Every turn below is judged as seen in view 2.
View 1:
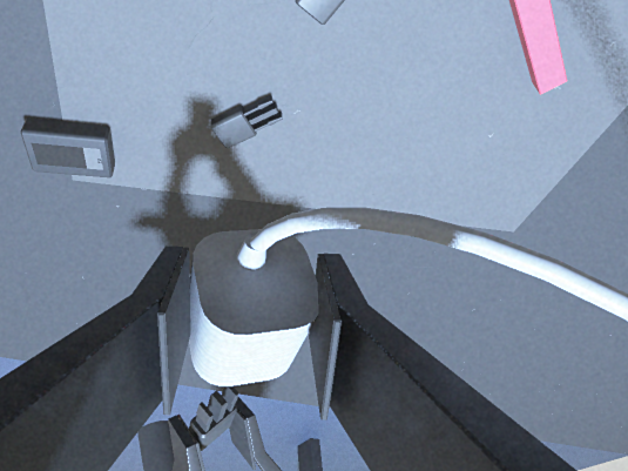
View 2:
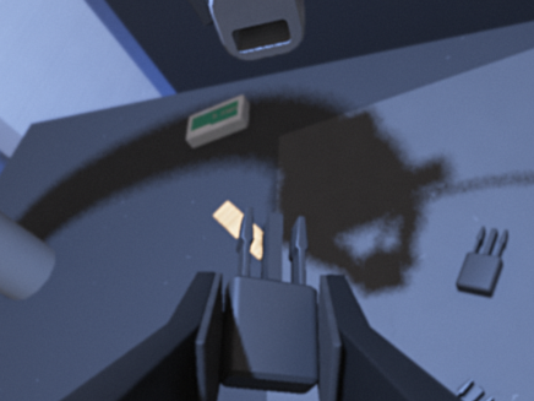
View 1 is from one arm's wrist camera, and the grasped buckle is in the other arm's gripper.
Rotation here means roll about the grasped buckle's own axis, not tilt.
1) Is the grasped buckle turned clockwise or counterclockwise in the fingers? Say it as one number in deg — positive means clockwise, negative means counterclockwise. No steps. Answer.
15
